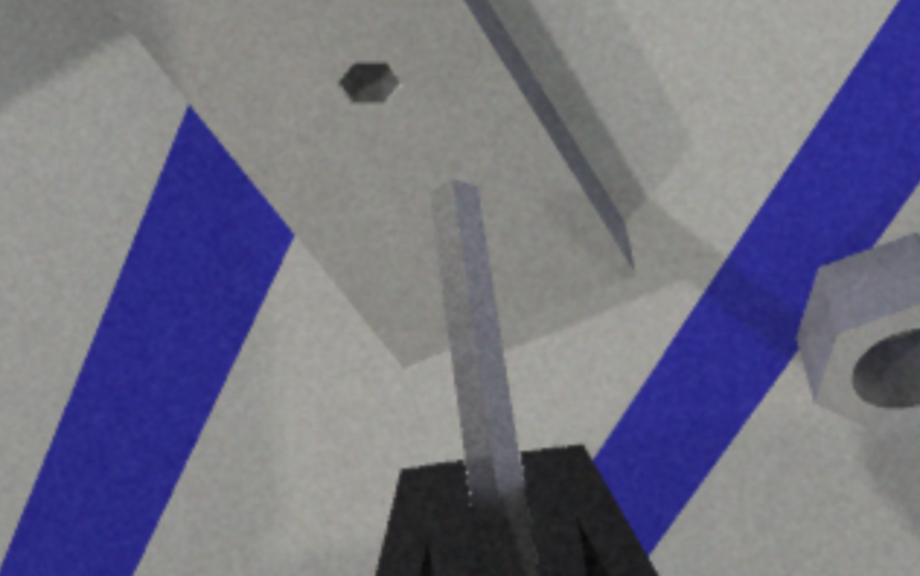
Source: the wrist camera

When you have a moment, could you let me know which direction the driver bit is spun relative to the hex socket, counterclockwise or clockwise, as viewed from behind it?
Clockwise
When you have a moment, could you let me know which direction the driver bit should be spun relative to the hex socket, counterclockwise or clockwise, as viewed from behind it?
Counterclockwise
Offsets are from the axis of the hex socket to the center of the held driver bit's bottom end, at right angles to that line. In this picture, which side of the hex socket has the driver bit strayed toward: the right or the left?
It has strayed toward the right.
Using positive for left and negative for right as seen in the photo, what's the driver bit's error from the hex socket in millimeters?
-5 mm
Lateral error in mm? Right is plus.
5 mm
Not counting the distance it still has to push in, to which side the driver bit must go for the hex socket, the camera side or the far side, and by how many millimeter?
To the camera side, 4 mm.
